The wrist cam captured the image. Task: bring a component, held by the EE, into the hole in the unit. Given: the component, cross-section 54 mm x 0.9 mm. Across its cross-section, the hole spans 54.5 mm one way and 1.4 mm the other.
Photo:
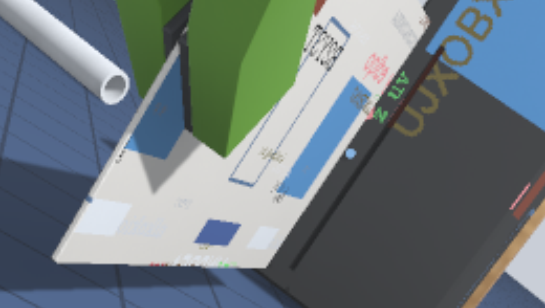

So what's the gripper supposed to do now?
It's lined up and straight, so slide it straight in.
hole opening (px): (363, 162)
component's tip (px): (342, 149)
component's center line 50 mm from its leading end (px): (267, 107)
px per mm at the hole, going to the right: 4.7
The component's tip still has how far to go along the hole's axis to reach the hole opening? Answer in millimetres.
Unclear when looking along the axis: about 10 to 33 mm. A look from the side would settle it.
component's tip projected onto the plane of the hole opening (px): (364, 162)
